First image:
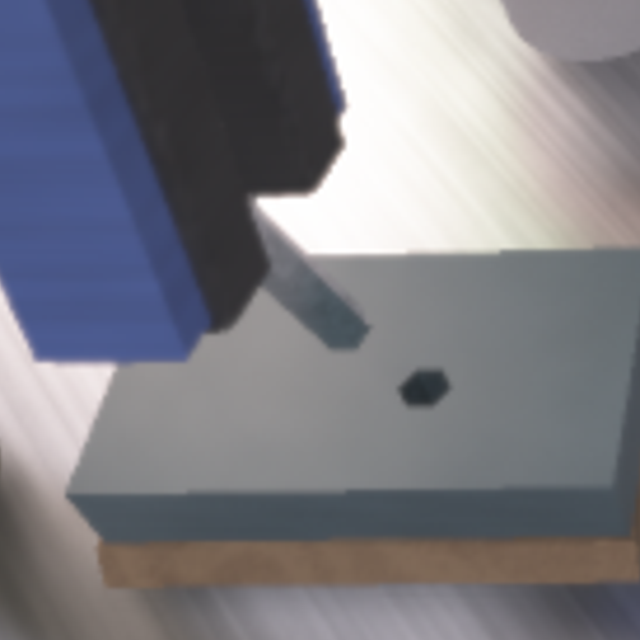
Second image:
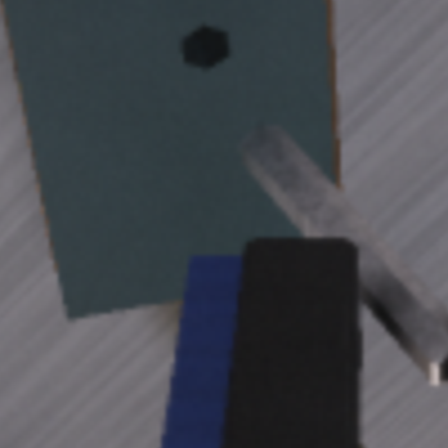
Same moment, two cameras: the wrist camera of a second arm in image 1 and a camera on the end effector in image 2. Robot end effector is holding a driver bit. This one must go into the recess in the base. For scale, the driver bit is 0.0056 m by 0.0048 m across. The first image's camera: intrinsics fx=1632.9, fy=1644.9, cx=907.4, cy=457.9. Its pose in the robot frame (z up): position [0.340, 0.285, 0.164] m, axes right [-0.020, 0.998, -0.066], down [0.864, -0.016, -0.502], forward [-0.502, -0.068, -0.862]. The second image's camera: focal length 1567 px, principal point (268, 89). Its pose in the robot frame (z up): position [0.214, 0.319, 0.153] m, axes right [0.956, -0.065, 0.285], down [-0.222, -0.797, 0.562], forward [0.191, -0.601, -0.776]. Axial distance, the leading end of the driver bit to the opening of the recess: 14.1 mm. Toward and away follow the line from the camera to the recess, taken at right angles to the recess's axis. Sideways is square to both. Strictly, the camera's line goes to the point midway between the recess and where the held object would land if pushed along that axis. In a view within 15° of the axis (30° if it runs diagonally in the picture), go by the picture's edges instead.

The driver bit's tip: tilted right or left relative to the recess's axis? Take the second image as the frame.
left
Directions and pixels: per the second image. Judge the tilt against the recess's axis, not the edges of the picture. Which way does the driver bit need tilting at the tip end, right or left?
Right
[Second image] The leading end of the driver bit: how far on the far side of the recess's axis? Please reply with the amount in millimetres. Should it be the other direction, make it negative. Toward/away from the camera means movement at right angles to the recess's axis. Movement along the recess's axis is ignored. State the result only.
3.7
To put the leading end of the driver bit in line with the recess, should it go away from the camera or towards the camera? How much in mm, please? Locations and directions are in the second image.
3.7 mm towards
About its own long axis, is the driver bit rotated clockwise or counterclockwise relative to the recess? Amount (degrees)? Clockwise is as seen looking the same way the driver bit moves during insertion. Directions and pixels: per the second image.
0°
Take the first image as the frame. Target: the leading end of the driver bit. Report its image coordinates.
(347, 329)
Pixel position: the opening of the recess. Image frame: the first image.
(424, 388)
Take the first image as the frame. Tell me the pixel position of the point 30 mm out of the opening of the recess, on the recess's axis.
(332, 198)
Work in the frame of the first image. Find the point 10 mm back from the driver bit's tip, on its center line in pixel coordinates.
(307, 291)
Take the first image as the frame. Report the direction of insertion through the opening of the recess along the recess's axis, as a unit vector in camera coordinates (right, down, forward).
[0.06, 0.59, 0.81]
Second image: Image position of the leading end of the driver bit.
(259, 142)
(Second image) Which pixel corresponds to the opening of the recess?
(205, 47)
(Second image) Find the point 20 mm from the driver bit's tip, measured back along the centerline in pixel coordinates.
(357, 252)
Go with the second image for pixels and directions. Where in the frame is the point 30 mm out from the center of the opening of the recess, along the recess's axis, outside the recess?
(253, 221)
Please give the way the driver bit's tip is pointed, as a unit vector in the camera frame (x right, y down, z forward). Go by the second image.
[-0.48, -0.51, 0.71]
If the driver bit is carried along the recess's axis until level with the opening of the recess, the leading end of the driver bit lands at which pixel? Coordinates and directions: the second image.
(236, 66)
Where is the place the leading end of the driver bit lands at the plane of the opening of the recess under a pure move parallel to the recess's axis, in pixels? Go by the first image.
(390, 412)
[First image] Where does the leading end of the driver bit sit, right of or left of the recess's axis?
left
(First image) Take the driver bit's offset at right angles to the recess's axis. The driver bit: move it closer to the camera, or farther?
Farther
